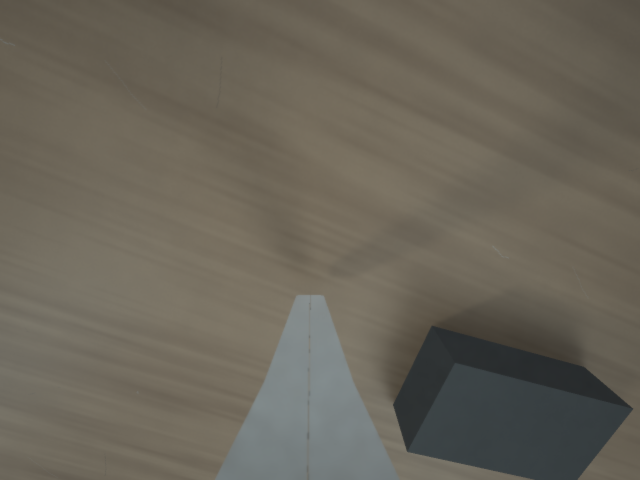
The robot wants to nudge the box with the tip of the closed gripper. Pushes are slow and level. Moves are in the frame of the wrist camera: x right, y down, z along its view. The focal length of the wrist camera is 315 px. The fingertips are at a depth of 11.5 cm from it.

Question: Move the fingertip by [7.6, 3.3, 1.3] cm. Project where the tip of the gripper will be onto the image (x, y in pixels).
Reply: [498, 374]

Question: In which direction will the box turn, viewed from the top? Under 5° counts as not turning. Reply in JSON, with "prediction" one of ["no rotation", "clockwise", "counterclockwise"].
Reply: {"prediction": "clockwise"}
